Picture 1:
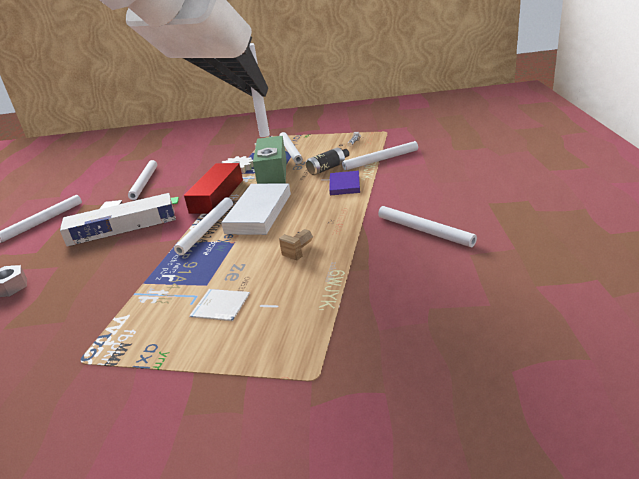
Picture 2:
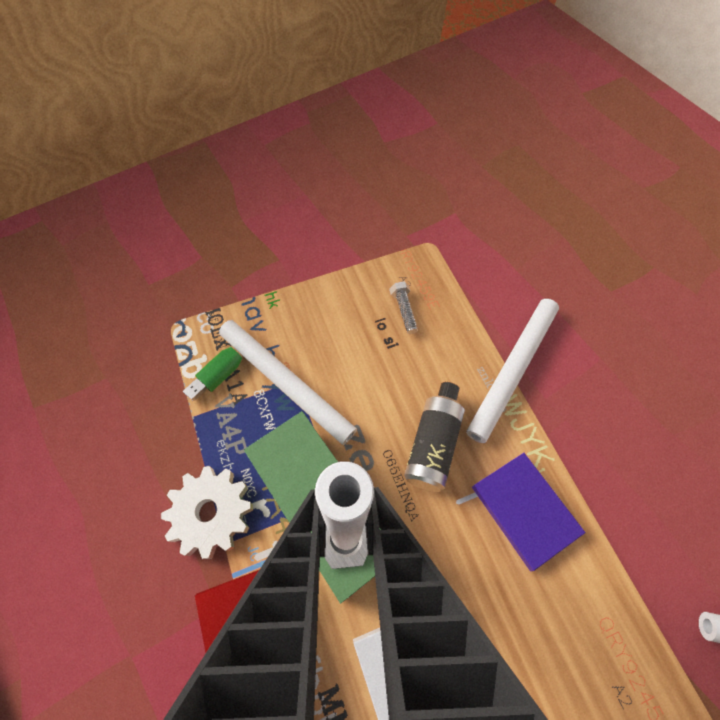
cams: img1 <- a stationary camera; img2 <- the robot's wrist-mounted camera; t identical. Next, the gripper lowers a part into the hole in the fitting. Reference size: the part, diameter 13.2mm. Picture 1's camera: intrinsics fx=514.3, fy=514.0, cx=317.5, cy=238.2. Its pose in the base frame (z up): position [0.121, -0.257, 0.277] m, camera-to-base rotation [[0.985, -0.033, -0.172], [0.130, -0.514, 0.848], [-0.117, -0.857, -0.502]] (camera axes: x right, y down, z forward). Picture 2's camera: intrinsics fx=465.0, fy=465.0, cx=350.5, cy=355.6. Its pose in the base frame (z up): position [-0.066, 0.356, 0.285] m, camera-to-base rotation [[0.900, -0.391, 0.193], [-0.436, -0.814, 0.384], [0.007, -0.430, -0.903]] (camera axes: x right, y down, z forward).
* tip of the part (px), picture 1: [264, 135]
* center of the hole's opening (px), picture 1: [267, 151]
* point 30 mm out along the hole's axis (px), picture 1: [263, 129]
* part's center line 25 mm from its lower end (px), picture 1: [261, 116]
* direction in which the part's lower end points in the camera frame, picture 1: [0.12, 0.86, 0.50]
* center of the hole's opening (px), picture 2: [344, 538]
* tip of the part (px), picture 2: [346, 533]
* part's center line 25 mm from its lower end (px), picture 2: [345, 528]
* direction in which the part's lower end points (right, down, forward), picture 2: [-0.01, 0.43, 0.90]
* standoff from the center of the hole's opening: 22.4 mm
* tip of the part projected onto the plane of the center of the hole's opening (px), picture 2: [346, 537]
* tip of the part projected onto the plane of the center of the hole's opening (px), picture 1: [267, 151]
